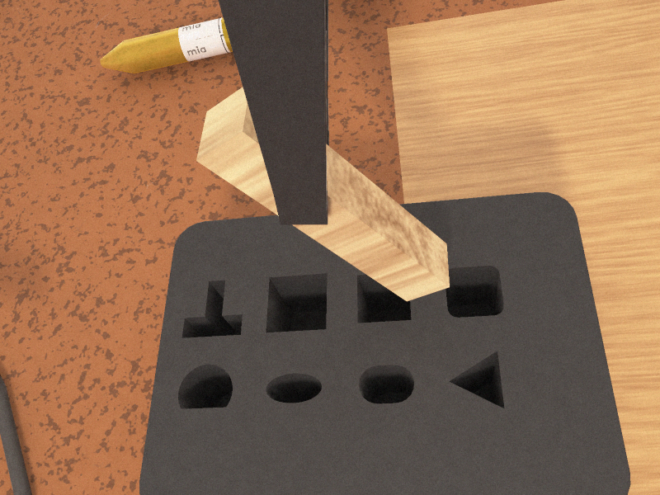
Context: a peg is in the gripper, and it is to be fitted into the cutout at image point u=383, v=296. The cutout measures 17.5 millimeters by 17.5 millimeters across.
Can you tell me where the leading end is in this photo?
(426, 272)

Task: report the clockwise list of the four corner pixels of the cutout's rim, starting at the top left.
(357, 275), (408, 271), (411, 320), (357, 323)

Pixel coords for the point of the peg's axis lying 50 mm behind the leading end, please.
(320, 193)

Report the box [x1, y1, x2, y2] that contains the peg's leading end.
[405, 243, 449, 301]

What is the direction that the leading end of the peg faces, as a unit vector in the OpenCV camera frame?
[0.64, 0.43, 0.63]

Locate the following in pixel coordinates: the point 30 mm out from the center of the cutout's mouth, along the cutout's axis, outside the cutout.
(372, 255)

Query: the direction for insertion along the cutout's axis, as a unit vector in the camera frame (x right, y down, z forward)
[0.17, 0.47, 0.87]

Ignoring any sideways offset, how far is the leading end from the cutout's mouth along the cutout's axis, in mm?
13.4 mm

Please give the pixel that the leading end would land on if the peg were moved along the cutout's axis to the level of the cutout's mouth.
(428, 290)

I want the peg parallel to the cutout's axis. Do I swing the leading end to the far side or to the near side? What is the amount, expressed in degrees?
far side, 9 degrees

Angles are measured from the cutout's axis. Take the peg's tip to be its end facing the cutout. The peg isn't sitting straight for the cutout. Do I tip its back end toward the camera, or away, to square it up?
Toward

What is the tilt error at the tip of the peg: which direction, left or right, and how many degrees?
Right, 29°

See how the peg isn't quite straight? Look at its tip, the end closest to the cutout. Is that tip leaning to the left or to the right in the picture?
Right

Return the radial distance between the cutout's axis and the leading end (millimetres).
15.1 mm
